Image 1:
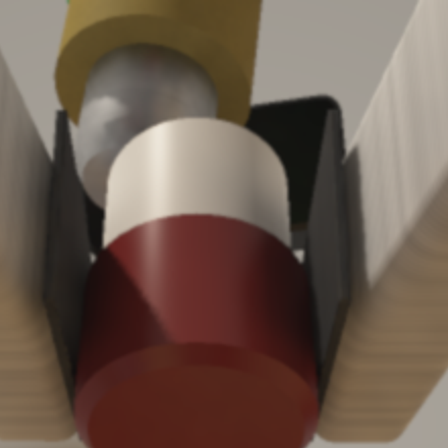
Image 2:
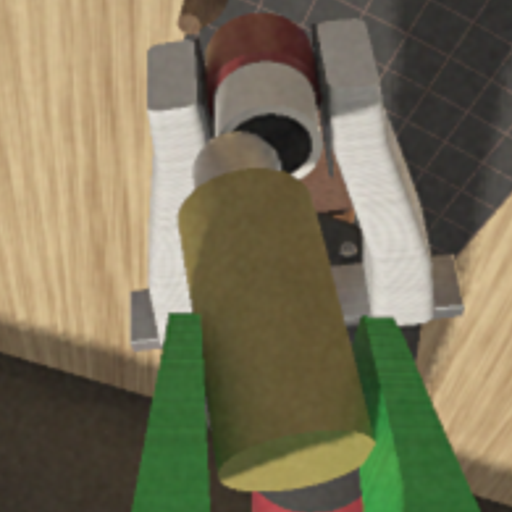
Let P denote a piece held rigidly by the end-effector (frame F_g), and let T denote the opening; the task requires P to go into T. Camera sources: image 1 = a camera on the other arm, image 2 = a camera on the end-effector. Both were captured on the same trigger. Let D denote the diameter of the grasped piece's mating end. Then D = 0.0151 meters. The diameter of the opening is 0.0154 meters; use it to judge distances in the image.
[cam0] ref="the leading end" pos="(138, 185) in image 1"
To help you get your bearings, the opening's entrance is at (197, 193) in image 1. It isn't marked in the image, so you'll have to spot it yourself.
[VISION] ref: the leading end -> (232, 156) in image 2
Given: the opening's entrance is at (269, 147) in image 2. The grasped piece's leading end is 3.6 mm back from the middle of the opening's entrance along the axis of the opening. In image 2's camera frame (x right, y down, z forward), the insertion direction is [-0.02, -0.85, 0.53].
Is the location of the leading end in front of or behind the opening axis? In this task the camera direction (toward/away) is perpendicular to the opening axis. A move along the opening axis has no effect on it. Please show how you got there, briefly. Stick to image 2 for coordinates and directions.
Leading end at (232, 156), opening at (269, 147)
Gap along the axis ≈ 3.6 mm
Pushed straight in, it lands at (231, 143)
Its miss has a component of 6.9 px toward the viewer
Scale that way ≈ 4.35 px/mm
Offset = 6.9 / 4.35 = 1.6 mm
So: In front
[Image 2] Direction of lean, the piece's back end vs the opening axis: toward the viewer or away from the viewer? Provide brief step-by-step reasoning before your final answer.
Leading end at (232, 156)
50 mm back along its center line: (288, 417)
If it were straight, that would be at (245, 394)
The difference has a component of 32.8 px away from the viewer
At about 3.95 px/mm, that's 32.8 / 3.95 = 8.3 mm
Its back end leans asin(8.3 / 50) = 10° that way, so its leading end points toward the viewer
So: Away
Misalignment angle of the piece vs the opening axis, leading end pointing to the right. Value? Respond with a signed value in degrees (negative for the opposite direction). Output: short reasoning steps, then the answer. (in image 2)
Leading end at (232, 156)
50 mm back along its center line: (288, 417)
If it were straight, that would be at (245, 394)
The difference has a component of 41.0 px to the right
At about 7.18 px/mm, that's 41.0 / 7.18 = 5.7 mm
Its back end leans asin(5.7 / 50) = 7° that way, so its leading end points to the left
So: -7
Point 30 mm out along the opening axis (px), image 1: (197, 25)
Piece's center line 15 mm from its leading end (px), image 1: (154, 80)
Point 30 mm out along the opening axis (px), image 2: (282, 270)
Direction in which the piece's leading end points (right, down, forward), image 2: [-0.15, -0.91, 0.38]
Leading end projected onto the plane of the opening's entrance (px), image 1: (136, 208)
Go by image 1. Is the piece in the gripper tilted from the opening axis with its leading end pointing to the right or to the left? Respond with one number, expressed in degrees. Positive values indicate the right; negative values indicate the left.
-5
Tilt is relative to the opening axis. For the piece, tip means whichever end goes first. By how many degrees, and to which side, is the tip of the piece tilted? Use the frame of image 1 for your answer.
5° to the left
